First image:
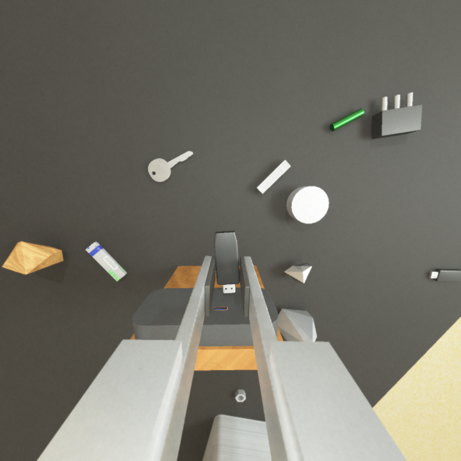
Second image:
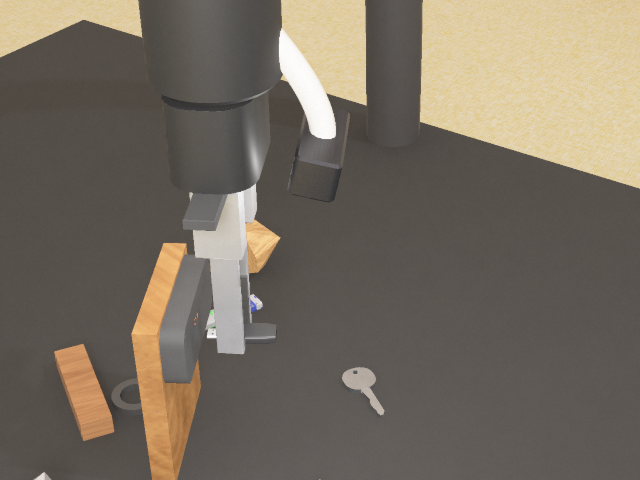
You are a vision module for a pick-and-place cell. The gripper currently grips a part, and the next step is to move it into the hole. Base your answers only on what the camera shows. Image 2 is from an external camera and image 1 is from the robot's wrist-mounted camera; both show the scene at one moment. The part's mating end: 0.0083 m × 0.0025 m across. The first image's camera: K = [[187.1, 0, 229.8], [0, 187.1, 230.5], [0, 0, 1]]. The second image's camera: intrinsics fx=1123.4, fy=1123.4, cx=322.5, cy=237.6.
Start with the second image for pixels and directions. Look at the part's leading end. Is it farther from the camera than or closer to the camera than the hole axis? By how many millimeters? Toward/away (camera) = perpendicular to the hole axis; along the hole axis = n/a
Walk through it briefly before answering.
The second image: tip at (207, 333), hole at (195, 318)
The first image: tip at (229, 292), hole at (220, 308)
Let g be the gap along the axis, d the offset away from the second image's camera, and s the offset downward in the second image
s ≈ 8.7 mm
In the second image it looks 7.3 mm out along the axis: 0.98 g + 0.19 d = 7.3
In the first image it looks 6.1 mm across the axis (right is positive): -0.74 d + 0.67 s = 6.1
Solving: g = 7.5 mm, d = -0.4 mm
Answer: 0.4 mm closer

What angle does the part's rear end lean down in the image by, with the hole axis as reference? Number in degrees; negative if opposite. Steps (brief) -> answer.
Tip at (207, 333)
30 mm back along its center line: (257, 333)
If it were straight, that would be at (257, 335)
The difference has a component of 1.9 px up in the image
At about 1.68 px/mm, that's 1.9 / 1.68 = 1.1 mm
Its rear end leans asin(1.1 / 30) = 2° that way, so its tip points down in the image
Answer: -2

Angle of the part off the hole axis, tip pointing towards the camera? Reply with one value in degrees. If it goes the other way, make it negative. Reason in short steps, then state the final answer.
If it were straight, the part would be seen about 80° from end-on
It's seen about 82° from end-on
Its rear end leans 82 - 80 = 2° farther from the camera, so its tip points closer to the camera
Answer: 2

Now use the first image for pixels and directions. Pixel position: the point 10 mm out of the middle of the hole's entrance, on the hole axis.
(220, 294)

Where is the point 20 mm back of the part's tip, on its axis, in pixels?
(227, 264)

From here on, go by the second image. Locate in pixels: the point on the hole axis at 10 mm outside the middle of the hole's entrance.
(212, 319)

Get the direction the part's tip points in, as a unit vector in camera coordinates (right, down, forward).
[-1.00, 0.00, 0.04]

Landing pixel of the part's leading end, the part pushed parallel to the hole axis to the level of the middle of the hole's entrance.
(195, 333)

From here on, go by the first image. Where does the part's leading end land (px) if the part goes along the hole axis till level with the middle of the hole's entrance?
(229, 302)
